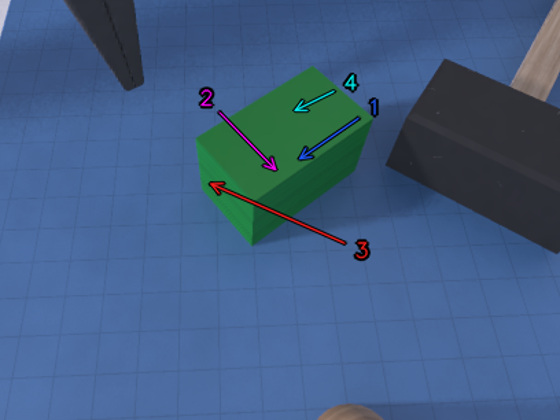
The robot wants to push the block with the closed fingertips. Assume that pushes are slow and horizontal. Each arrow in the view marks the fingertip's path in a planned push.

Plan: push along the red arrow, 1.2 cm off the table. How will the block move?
It slides, and turns clockwise by about 45° (seen from above).
